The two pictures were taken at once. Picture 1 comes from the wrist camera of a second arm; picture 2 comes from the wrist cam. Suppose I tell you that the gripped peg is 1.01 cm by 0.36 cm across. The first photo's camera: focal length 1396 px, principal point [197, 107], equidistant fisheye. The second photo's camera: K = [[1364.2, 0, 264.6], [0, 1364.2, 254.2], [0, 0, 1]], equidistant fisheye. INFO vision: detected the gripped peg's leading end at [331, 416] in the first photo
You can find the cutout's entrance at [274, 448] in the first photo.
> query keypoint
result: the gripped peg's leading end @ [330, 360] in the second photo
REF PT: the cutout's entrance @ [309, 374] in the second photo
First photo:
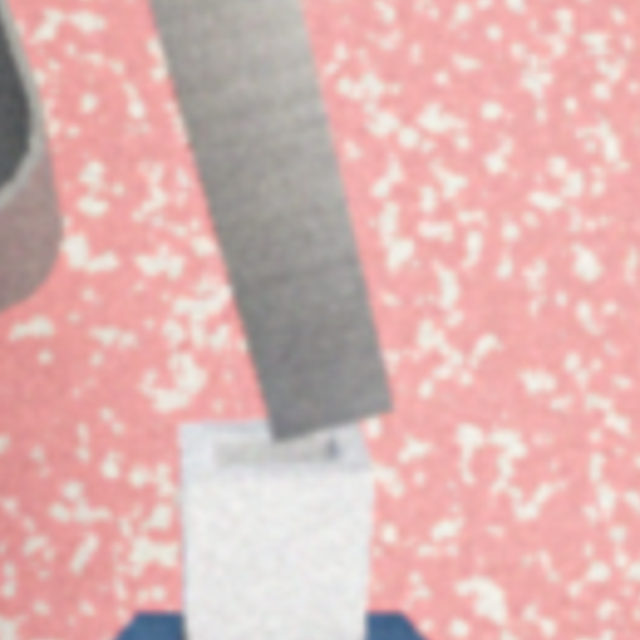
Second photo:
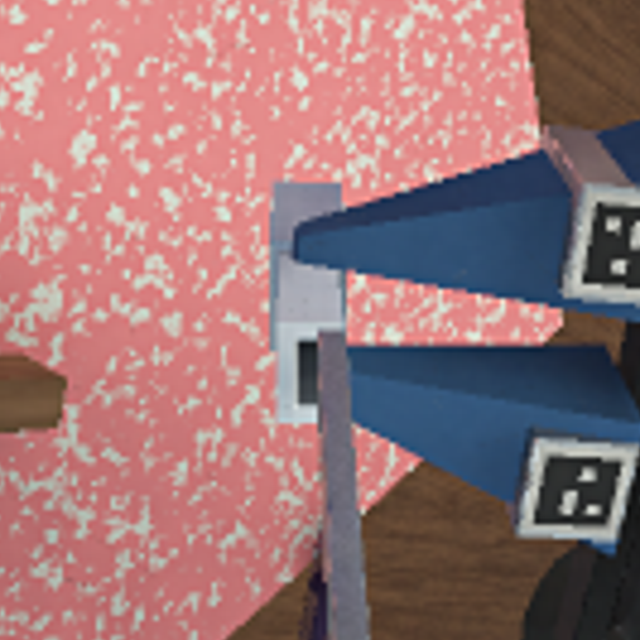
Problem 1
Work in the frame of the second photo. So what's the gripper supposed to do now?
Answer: Tilt the gripped peg's back end 14 degrees to the near side, pivoting on its tip. Move the gripped peg 2.9 mm left and 4.1 mm to the far side. Then slide it straight in.
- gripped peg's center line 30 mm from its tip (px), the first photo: [244, 77]
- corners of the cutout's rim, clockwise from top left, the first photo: [209, 438], [332, 431], [339, 457], [213, 465]
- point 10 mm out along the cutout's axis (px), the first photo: [275, 345]
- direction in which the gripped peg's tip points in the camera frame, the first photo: [0.25, 0.89, 0.39]
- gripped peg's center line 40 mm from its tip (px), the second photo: [345, 589]
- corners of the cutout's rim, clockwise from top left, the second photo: [295, 339], [324, 339], [323, 408], [295, 407]
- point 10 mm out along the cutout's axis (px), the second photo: [310, 407]
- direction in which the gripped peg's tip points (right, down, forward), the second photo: [0.00, -0.57, 0.82]
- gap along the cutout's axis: 4.7 mm
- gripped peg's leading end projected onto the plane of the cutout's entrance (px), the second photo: [329, 345]
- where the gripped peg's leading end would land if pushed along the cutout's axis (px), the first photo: [329, 463]
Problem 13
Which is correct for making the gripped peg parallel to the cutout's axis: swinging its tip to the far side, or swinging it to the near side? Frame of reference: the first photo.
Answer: near side
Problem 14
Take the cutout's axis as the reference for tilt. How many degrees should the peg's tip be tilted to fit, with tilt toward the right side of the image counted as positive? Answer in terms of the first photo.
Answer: -13°
